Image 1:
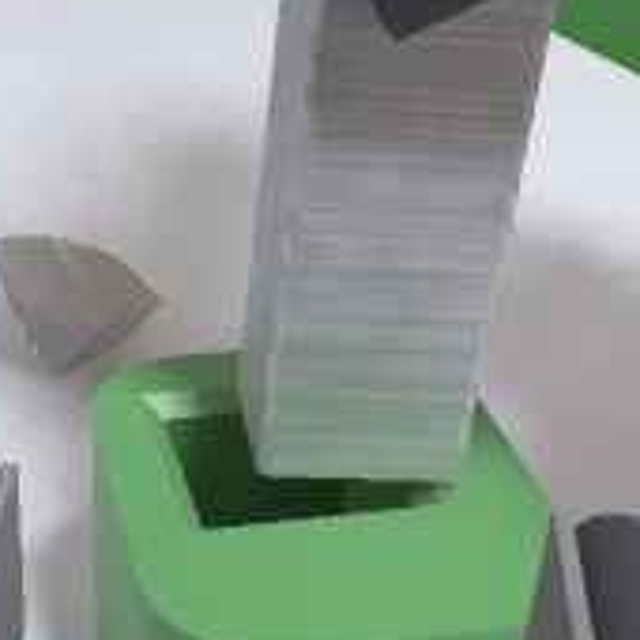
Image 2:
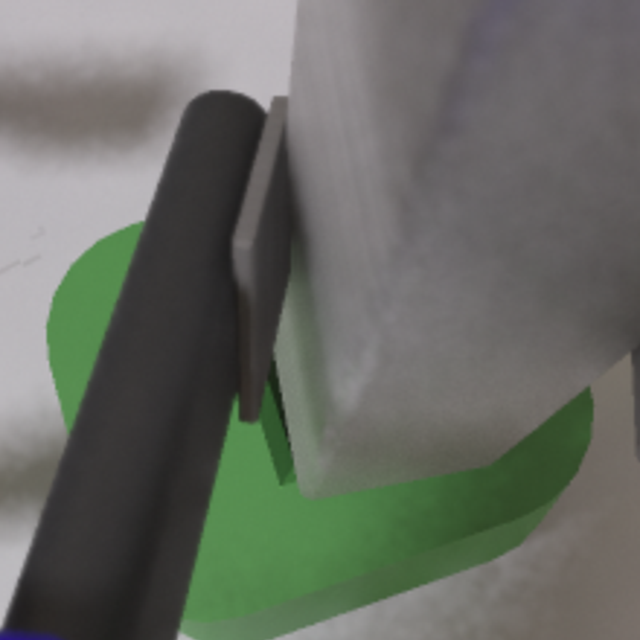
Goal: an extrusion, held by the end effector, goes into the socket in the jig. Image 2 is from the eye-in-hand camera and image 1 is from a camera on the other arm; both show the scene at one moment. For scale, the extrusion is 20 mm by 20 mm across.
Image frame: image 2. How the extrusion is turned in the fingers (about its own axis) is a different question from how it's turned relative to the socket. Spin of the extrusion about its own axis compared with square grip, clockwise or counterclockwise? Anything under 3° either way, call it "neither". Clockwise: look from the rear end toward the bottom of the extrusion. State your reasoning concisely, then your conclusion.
Across its bottom, its midline runs from (282, 400) to (479, 363)
Square in the fingers, that would run from (281, 369) to (481, 393)
So it's rolled about 17° counterclockwise
So: counterclockwise

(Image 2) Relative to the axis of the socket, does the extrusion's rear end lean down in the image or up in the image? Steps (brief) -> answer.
Bottom at (382, 381)
50 mm back along its center line: (448, 250)
If it were straight, that would be at (393, 211)
The difference has a component of 37.6 px down in the image
At about 13.8 px/mm, that's 37.6 / 13.8 = 2.7 mm
Its rear end leans asin(2.7 / 50) = 3° that way, so its bottom points up in the image
So: down

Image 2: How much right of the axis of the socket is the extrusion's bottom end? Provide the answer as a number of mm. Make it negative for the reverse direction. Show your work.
Bottom at (382, 381), socket at (360, 329)
Gap along the axis ≈ 1.4 mm
Pushed straight in, it lands at (381, 384)
Its miss has a component of 21.5 px right
Scale that way ≈ 9.92 px/mm
Offset = 21.5 / 9.92 = 2.2 mm
So: 2.2

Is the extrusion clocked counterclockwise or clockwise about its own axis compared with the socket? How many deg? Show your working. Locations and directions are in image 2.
Across its bottom, its midline runs from (282, 400) to (479, 363)
Matched to the socket, that would run from (285, 412) to (475, 351)
So it's rolled about 7° clockwise
So: 7° clockwise

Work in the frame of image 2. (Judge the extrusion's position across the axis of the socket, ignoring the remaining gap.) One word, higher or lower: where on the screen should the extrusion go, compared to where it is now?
higher

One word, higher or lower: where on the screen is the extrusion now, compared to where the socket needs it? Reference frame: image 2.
lower

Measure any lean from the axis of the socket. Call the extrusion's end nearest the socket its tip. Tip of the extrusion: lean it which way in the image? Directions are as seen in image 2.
Right

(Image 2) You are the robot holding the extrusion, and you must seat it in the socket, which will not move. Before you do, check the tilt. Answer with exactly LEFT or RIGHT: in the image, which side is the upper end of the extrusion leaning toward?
RIGHT
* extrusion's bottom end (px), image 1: (343, 428)
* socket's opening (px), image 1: (284, 447)
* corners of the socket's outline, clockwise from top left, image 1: (163, 403), (354, 386), (417, 495), (205, 517)
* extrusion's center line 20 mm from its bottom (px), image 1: (372, 241)
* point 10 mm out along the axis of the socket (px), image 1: (290, 360)
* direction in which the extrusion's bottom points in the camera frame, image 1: [-0.08, 0.86, 0.51]
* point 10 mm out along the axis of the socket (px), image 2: (360, 301)
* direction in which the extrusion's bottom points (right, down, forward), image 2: [-0.09, 0.34, 0.94]
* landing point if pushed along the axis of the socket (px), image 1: (342, 440)

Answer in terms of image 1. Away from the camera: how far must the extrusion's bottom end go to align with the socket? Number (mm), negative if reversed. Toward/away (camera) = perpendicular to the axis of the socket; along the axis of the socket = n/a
-2.1
